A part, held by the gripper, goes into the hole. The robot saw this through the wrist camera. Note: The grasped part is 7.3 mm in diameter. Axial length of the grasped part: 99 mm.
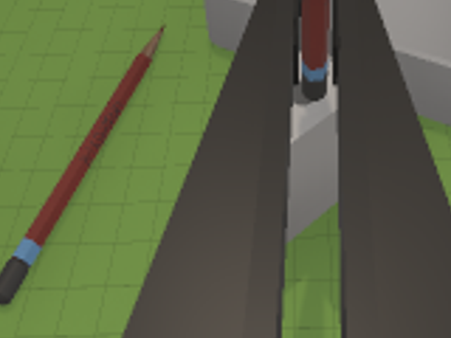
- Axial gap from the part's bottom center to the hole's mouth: 2.9 mm
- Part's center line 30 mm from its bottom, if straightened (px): (315, 22)
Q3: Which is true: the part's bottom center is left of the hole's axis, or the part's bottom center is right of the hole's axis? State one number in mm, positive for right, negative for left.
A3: 3.3
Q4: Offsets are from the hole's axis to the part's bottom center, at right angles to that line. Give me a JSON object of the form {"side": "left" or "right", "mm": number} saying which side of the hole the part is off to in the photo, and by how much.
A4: {"side": "right", "mm": 3.3}
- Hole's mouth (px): (302, 92)
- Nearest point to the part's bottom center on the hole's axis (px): (302, 86)
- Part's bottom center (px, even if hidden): (314, 91)
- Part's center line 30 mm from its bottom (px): (315, 22)
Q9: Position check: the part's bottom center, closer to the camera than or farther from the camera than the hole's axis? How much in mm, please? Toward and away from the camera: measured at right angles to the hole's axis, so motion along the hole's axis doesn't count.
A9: Closer, 1.3 mm
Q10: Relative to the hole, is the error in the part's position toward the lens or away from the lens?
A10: Toward the lens
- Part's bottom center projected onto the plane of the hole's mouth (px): (314, 97)
